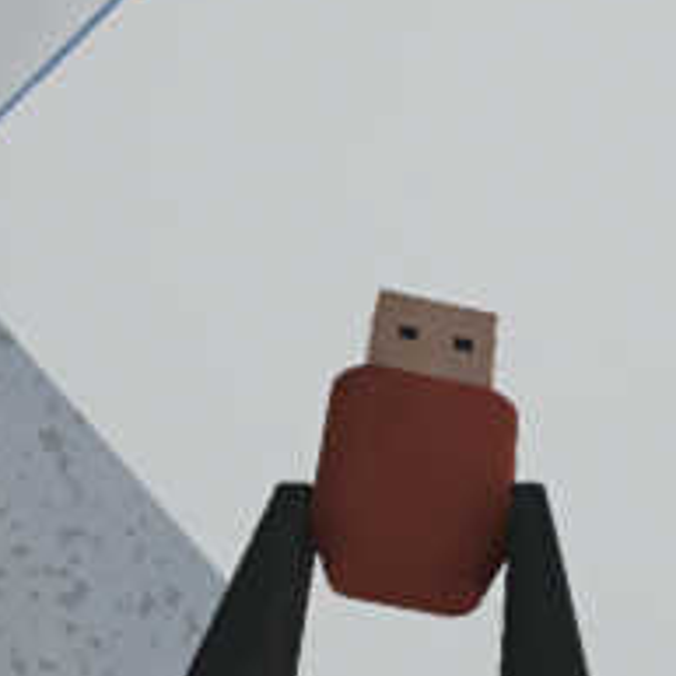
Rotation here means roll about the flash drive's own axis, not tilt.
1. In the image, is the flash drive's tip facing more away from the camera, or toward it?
away

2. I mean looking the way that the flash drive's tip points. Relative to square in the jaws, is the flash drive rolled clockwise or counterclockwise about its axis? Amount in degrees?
clockwise, 16 degrees

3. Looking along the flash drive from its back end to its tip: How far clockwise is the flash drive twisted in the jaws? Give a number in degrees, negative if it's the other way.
+16

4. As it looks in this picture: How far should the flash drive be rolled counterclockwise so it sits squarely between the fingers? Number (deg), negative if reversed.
+16
